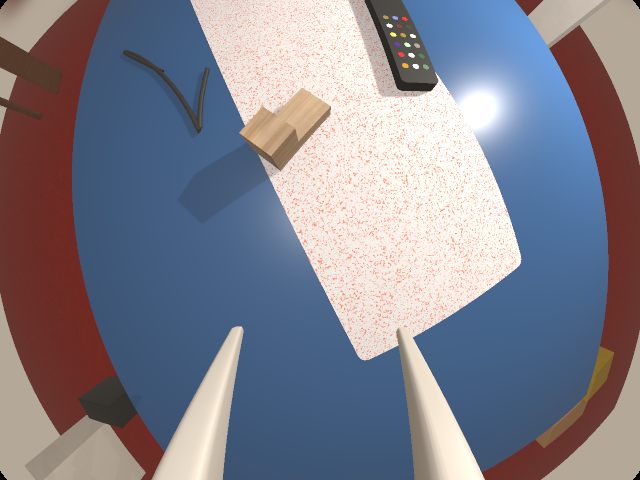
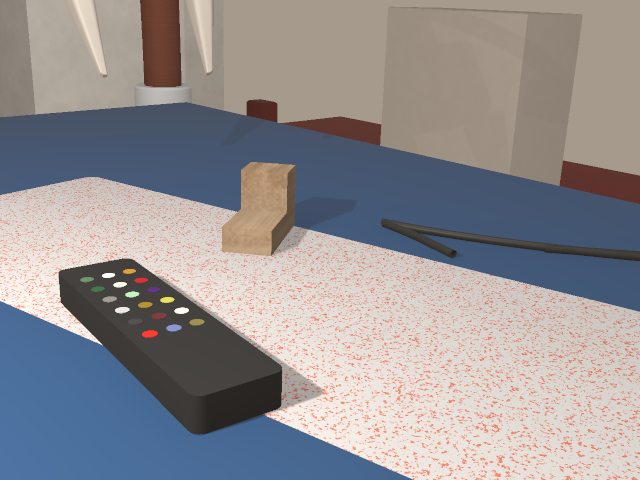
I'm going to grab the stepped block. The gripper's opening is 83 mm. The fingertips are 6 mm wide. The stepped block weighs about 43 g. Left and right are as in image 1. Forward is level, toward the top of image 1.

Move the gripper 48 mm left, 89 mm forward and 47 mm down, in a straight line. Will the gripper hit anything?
No
